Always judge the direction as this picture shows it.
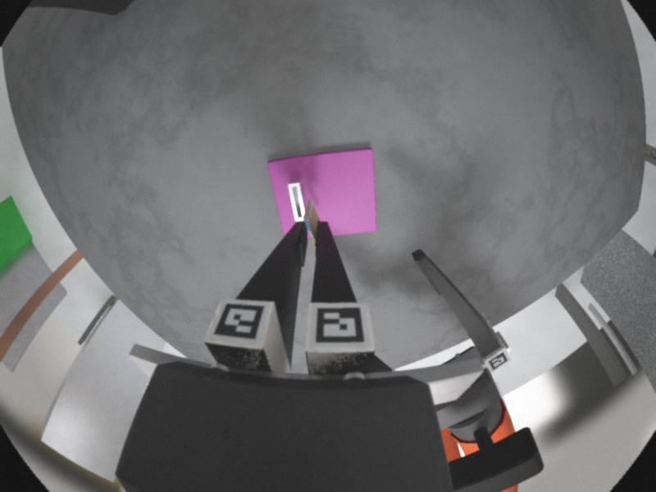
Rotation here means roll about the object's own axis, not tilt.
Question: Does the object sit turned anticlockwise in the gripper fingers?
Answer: yes
